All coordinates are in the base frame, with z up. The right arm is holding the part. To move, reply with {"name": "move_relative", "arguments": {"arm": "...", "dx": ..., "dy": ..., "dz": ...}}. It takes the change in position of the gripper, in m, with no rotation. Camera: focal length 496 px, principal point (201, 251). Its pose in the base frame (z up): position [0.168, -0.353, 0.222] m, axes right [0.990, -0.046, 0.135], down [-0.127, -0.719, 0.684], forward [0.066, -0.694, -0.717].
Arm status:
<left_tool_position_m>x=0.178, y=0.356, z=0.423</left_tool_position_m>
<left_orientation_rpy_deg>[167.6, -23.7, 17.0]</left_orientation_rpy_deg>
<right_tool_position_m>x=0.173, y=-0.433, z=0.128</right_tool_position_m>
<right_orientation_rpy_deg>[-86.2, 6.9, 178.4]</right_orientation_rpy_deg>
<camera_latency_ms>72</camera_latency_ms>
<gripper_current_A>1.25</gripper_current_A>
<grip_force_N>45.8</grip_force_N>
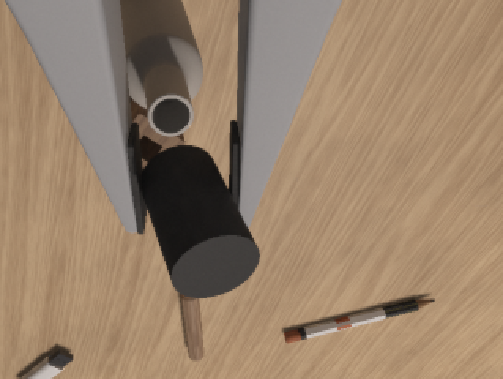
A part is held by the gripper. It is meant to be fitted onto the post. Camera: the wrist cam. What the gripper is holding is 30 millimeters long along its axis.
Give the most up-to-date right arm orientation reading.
[-86.2, 6.9, 178.4]
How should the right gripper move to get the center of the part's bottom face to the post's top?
{"name": "move_relative", "arguments": {"arm": "right", "dx": 0.001, "dy": 0.000, "dz": -0.029}}
